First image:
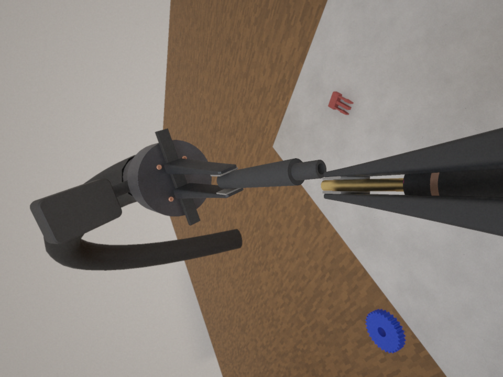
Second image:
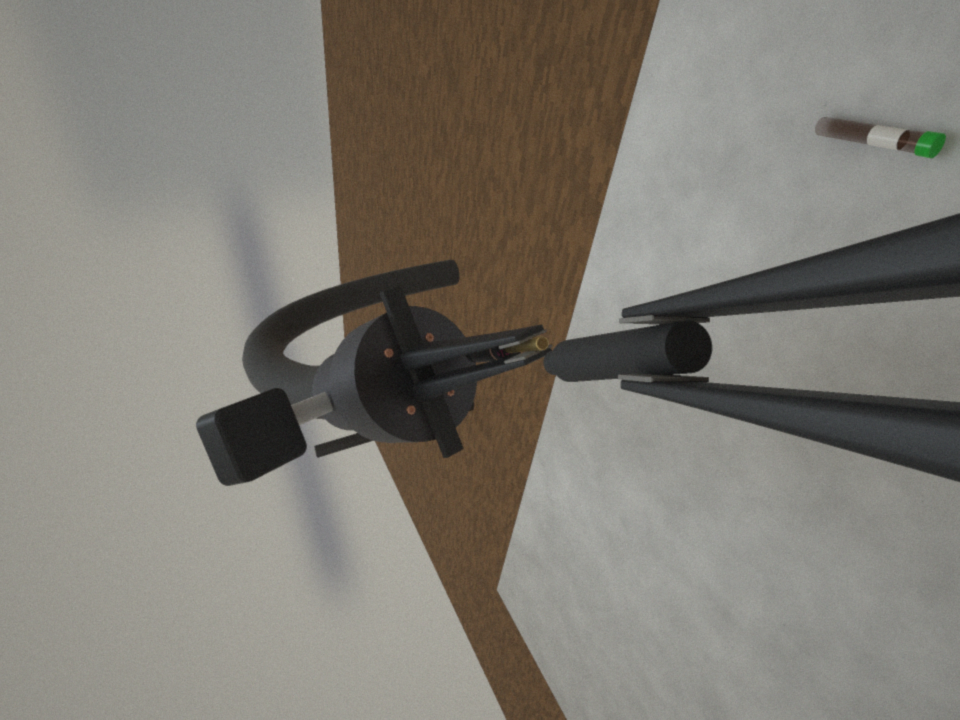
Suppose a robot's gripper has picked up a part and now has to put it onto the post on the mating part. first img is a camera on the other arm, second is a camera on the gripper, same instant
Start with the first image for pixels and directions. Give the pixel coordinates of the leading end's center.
(321,168)
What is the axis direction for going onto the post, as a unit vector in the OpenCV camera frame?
[0.61, 0.00, -0.79]
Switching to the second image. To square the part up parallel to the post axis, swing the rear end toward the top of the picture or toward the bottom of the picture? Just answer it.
Down
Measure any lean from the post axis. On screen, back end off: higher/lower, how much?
Higher, 2°
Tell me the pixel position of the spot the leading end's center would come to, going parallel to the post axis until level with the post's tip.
(552,362)
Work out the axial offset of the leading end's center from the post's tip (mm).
2.5
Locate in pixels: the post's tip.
(542,343)
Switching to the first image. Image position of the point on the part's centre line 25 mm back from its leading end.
(286,173)
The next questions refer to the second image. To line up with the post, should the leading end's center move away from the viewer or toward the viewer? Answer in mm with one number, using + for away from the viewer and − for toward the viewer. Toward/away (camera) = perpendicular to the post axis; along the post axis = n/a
-3.6
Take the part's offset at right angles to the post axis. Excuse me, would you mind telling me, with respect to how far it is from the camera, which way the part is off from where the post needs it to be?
Too far from the camera
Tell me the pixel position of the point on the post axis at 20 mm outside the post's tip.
(563,340)
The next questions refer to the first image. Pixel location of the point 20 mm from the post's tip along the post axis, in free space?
(295,185)
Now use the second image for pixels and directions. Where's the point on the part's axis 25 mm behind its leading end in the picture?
(579,359)
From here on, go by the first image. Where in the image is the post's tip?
(323,185)
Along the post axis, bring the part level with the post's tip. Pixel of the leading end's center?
(325,168)
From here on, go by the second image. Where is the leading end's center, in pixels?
(554,362)
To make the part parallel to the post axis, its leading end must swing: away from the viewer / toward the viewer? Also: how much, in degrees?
3° toward
